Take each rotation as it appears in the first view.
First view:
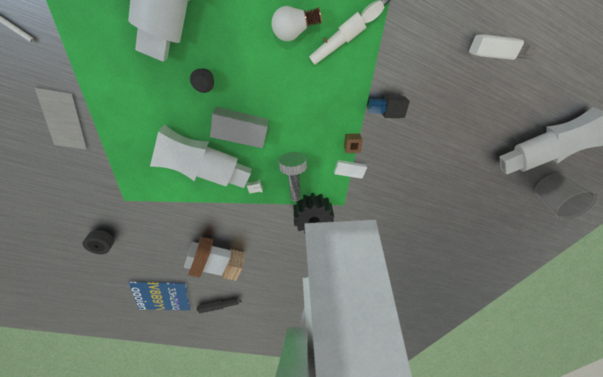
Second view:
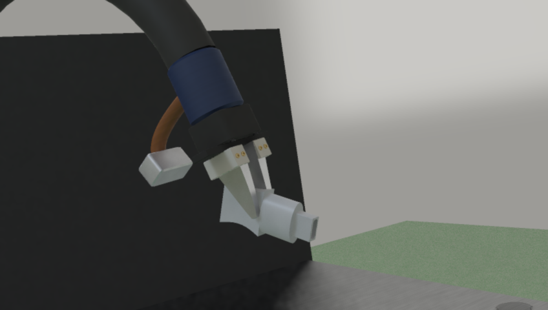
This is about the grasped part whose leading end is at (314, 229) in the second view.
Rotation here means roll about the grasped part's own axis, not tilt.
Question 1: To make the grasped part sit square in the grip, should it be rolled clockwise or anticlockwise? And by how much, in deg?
clockwise, 5.3°
